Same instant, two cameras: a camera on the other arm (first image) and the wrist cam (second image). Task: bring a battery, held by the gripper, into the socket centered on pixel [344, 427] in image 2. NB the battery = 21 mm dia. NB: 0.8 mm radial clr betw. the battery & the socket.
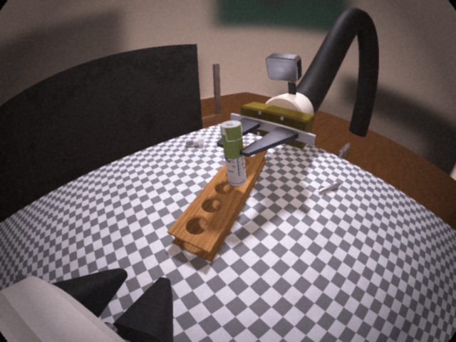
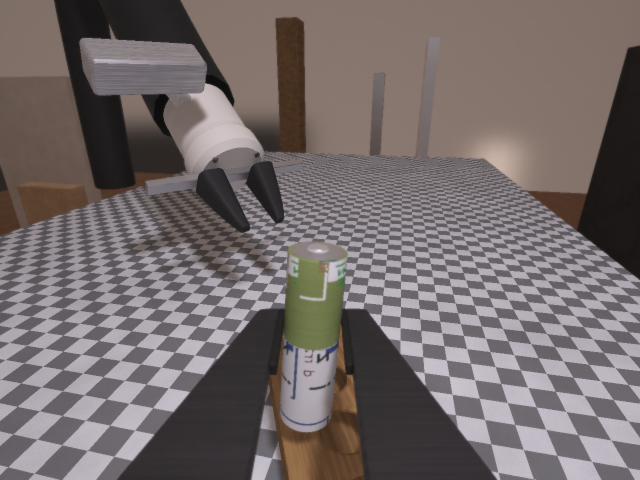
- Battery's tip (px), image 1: [237, 180]
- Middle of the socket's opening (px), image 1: [223, 187]
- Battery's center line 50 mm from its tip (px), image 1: [232, 142]
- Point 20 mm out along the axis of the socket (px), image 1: [222, 174]
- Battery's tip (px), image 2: [305, 412]
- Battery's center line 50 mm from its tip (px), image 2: [314, 301]
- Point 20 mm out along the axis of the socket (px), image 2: [346, 392]
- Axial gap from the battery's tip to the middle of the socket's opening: 15.5 mm
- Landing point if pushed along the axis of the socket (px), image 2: [306, 439]
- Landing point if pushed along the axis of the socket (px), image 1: [237, 190]
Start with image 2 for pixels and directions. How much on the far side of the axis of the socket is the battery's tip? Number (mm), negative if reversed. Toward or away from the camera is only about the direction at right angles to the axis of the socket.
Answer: -6.3
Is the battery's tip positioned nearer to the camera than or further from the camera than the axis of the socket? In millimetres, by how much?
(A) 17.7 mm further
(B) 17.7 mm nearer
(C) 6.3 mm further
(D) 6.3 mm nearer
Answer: D
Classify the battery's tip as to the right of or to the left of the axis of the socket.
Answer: Left
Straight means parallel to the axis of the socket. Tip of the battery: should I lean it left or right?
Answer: Right.
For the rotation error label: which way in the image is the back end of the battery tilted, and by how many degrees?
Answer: Right, 4°
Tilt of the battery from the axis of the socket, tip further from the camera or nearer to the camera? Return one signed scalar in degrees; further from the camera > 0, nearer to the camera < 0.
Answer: -4
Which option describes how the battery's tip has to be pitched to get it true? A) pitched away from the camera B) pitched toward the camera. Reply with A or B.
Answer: A
